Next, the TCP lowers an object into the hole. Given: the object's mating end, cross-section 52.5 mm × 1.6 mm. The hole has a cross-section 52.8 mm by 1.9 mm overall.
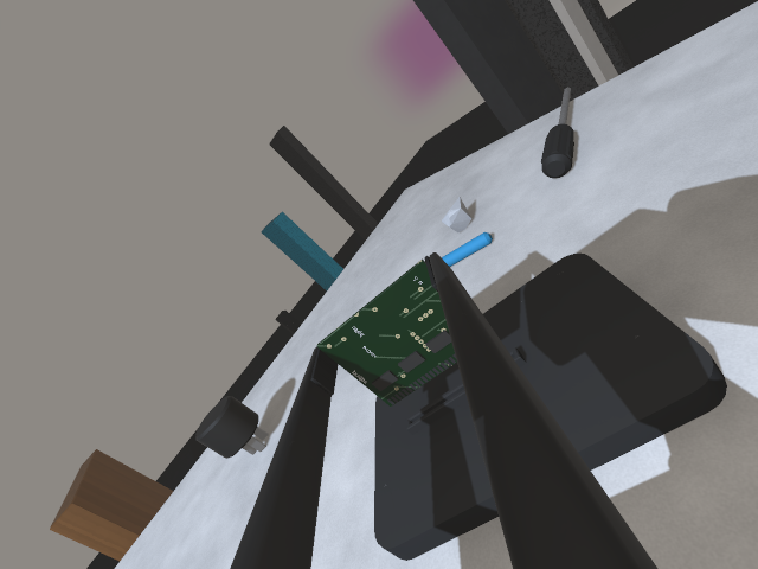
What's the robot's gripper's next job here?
It's lined up and straight, so push it straight in.
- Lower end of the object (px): (439, 372)
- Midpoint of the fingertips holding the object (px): (379, 309)
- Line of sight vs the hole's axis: 51°
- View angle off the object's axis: 55°
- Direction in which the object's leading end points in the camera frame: [0.68, 0.65, 0.34]
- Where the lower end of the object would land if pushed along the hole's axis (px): (458, 389)
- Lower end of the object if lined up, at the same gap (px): (439, 372)
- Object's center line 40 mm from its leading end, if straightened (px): (371, 309)
